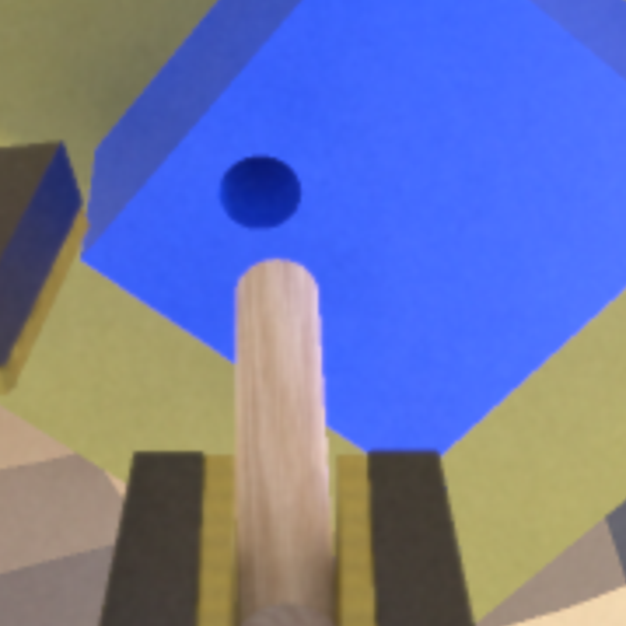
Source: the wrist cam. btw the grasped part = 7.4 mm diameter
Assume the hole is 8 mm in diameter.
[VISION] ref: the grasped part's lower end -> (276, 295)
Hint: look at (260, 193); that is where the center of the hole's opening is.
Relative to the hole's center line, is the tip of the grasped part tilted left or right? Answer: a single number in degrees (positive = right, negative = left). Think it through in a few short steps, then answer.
Tip at (276, 295)
30 mm back along its center line: (283, 506)
If it were straight, that would be at (275, 506)
The difference has a component of 7.7 px right
At about 12.7 px/mm, that's 7.7 / 12.7 = 0.6 mm
Its rear end leans asin(0.6 / 30) = 1° that way, so its tip points left
Answer: -1
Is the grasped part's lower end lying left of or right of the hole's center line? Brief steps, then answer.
Tip at (276, 295), hole at (260, 193)
Gap along the axis ≈ 18.3 mm
Pushed straight in, it lands at (277, 190)
Its miss has a component of 16.9 px right
Scale that way ≈ 10.37 px/mm
Offset = 16.9 / 10.37 = 1.6 mm
Answer: Right
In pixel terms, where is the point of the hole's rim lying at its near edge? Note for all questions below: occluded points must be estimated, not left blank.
(260, 155)
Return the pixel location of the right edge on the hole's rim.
(301, 193)
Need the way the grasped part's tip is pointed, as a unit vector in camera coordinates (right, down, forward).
[0.01, -0.70, 0.71]
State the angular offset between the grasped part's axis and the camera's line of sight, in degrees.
33
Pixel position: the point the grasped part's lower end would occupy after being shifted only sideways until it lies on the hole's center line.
(258, 298)
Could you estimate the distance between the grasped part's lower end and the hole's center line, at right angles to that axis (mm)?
1.7
